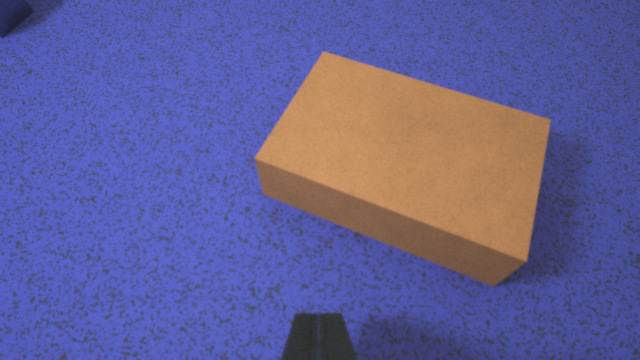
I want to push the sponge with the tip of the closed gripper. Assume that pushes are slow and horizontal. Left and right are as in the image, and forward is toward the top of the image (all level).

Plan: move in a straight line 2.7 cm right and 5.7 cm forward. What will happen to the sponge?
It slides along with almost no turn.

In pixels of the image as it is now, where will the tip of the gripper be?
(388, 186)

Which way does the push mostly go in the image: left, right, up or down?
up

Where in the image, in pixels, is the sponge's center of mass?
(401, 158)
